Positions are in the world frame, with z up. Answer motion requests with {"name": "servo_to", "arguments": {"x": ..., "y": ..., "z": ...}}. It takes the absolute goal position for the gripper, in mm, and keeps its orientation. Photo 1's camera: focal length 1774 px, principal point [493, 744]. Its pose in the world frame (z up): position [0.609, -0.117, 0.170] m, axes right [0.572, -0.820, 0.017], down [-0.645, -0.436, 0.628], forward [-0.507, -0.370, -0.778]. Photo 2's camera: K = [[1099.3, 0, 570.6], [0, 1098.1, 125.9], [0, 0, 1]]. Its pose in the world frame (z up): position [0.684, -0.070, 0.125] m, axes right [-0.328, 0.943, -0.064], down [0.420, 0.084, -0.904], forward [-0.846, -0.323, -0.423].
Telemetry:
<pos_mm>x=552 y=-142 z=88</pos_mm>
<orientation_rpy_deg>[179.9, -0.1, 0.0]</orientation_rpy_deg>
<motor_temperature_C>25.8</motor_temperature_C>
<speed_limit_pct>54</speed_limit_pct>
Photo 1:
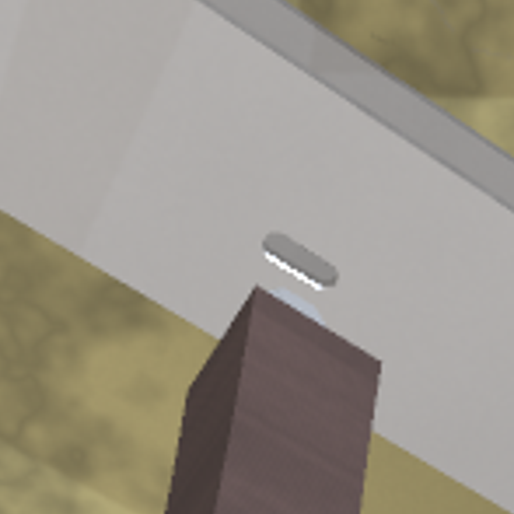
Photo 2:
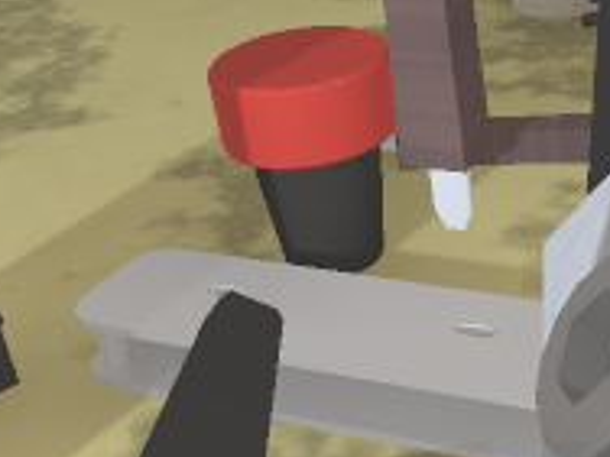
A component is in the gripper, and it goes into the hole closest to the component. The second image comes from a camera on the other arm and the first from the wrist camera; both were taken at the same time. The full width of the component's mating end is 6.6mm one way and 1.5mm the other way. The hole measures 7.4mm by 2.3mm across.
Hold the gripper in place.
{"name": "servo_to", "arguments": {"x": 552, "y": -142, "z": 88}}

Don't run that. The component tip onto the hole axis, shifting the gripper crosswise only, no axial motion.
{"name": "servo_to", "arguments": {"x": 545, "y": -145, "z": 88}}
